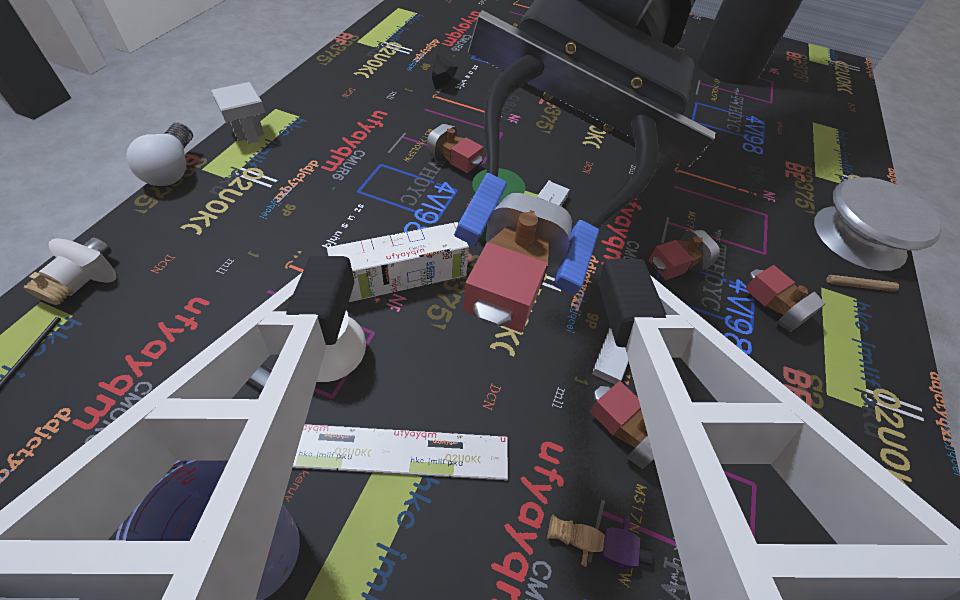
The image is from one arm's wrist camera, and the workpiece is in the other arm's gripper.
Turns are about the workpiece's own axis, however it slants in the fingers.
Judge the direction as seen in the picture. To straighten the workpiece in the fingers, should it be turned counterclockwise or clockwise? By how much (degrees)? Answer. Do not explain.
13° clockwise
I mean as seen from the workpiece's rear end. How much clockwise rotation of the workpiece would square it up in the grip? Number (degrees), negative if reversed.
-13
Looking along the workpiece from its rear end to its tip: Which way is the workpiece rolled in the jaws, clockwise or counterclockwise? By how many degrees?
13° clockwise
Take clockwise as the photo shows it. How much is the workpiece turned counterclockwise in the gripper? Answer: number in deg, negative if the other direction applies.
+13
